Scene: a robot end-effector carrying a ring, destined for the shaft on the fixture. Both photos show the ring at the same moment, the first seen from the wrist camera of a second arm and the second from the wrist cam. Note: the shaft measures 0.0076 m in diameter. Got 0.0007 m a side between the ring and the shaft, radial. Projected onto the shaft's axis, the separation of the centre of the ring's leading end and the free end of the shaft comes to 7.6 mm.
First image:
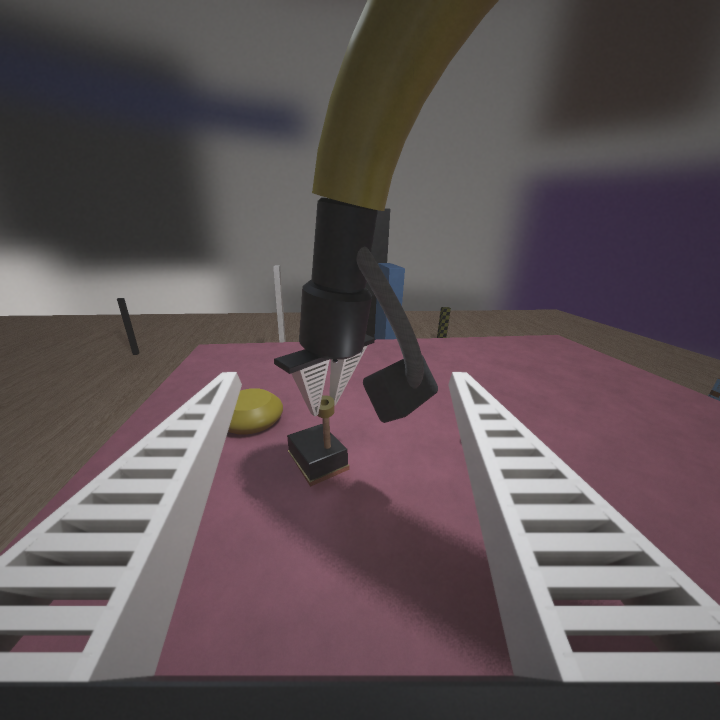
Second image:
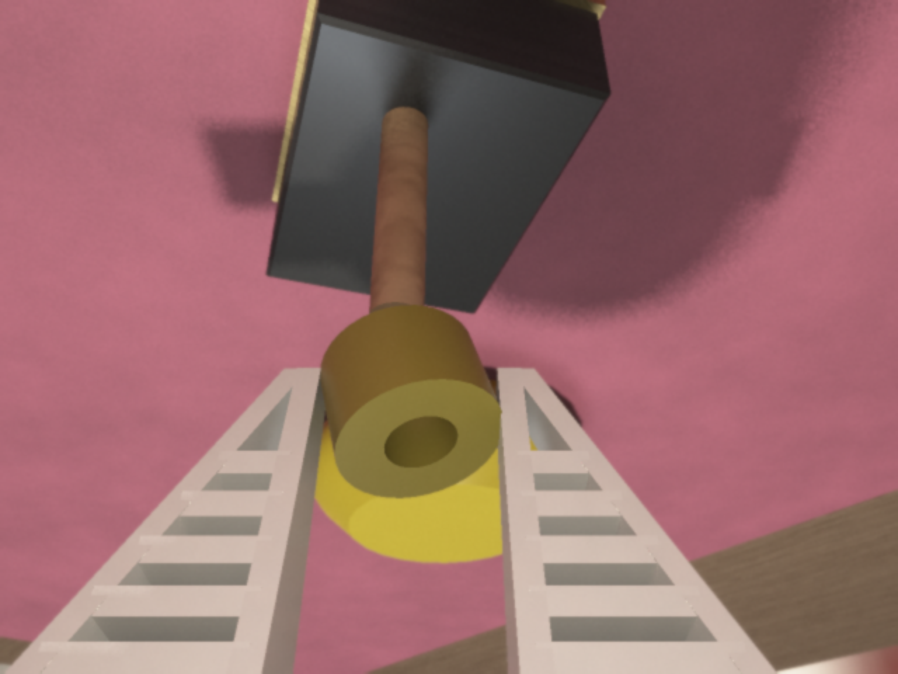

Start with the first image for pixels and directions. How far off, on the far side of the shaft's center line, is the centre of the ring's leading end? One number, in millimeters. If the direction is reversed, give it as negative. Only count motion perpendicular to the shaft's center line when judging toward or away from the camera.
-0.5
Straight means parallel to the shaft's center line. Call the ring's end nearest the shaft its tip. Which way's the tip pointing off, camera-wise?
Away from the camera.
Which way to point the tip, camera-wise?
Toward the camera.
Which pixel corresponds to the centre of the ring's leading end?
[325, 410]
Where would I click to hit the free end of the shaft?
[325, 416]
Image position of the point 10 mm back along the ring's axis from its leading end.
[324, 404]
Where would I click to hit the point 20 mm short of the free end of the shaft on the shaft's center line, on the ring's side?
[324, 400]
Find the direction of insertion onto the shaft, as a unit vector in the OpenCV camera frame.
[0.01, 0.95, 0.33]
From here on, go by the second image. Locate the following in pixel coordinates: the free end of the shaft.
[396, 318]
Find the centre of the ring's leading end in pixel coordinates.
[398, 365]
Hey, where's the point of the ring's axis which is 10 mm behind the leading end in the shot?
[414, 420]
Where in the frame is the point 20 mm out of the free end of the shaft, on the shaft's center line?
[390, 452]
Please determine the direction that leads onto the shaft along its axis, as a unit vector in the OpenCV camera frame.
[0.00, -0.84, 0.54]
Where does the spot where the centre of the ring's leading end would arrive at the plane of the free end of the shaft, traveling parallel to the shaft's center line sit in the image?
[400, 317]
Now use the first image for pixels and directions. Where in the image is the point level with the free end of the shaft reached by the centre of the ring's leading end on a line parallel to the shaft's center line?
[325, 417]
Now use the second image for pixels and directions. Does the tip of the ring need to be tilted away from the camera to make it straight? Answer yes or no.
no
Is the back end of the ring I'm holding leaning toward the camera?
Yes.
